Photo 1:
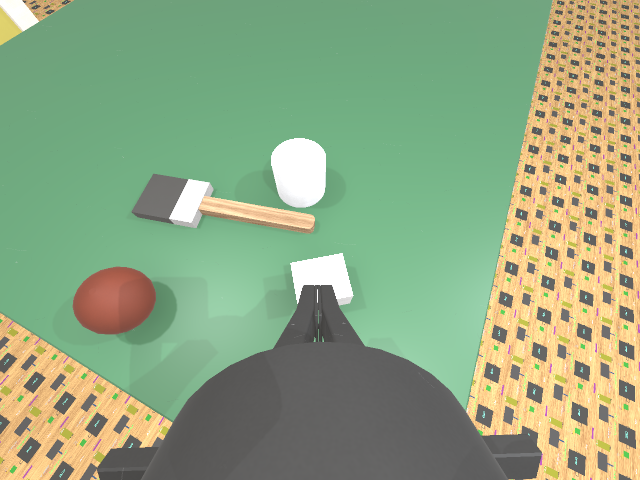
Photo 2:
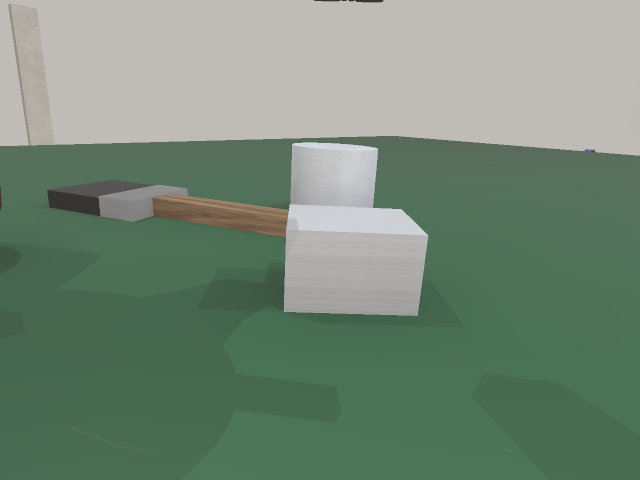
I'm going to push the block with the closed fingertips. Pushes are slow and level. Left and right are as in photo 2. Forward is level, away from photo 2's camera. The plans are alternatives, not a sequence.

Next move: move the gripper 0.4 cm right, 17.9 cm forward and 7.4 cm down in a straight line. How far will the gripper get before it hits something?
About 14.2 cm

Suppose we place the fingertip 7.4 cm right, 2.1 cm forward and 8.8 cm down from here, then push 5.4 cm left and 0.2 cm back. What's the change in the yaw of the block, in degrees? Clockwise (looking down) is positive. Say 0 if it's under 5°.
28

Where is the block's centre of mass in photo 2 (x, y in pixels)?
(348, 255)
